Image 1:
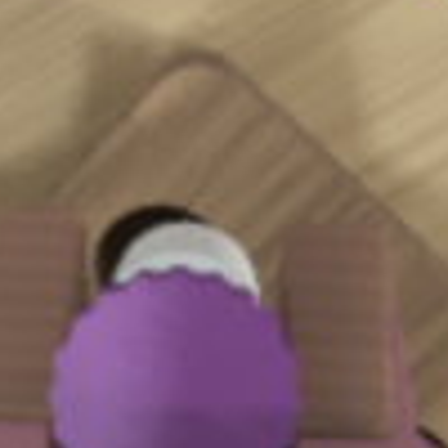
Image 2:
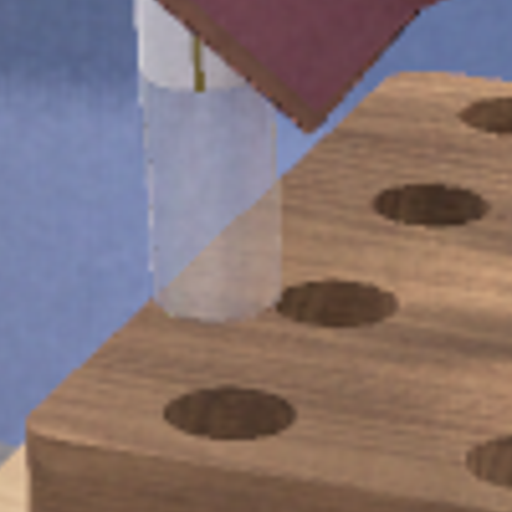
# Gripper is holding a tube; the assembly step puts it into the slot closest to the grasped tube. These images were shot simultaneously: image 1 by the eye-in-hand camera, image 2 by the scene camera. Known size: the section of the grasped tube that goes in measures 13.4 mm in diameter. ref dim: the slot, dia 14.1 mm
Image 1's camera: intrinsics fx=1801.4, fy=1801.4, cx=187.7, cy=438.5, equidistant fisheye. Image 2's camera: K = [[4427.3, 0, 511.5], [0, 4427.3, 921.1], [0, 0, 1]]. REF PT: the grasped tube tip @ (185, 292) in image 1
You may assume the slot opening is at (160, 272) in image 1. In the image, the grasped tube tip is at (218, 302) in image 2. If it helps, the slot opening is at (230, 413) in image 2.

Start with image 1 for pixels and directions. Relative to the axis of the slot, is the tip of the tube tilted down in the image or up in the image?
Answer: Down
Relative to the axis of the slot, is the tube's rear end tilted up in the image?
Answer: Yes
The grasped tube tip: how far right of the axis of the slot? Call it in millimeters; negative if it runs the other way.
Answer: 2.7
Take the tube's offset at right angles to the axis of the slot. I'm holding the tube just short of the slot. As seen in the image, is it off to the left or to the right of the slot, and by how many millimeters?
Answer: To the right, 2.7 mm
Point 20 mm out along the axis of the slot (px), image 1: (153, 312)
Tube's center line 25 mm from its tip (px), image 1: (181, 333)
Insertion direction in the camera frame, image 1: [0.01, -0.27, 0.96]
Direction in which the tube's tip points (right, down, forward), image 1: [0.01, -0.22, 0.98]
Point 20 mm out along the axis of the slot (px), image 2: (231, 234)
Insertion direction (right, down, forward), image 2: [-0.04, 0.87, 0.50]
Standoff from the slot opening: 11.5 mm
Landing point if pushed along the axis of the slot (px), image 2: (218, 404)
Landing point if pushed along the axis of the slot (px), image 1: (187, 270)
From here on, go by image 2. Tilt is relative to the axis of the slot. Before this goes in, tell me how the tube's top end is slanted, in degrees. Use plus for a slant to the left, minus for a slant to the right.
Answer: +3.1°
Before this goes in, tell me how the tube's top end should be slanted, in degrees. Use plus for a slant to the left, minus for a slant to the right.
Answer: -3.1°
